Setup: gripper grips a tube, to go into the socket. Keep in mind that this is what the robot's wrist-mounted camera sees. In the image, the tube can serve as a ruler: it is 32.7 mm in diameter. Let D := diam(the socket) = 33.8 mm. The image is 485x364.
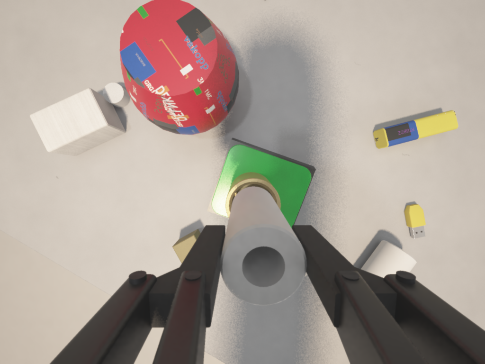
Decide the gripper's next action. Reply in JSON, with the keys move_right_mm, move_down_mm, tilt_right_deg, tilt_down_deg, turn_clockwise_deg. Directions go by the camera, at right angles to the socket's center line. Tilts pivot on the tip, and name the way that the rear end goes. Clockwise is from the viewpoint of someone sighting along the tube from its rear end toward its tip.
{"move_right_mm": 0.0, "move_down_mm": -0.1, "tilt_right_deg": 0, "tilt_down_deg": 0, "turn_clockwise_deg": 0}

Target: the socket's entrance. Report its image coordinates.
[253, 205]

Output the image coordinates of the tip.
[253, 208]

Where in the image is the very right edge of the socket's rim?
[274, 205]

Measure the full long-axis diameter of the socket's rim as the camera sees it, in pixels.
43

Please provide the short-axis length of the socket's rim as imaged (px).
42

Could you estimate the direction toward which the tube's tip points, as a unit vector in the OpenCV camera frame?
[0.00, -0.13, 0.99]

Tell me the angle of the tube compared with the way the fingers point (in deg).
0.5

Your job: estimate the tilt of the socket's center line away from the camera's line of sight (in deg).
13.8

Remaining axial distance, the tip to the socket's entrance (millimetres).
Hard to tell from nearly end-on: roughly 0 to 19 mm. A look from the side would settle it.

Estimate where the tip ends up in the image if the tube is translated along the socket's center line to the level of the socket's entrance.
[253, 205]
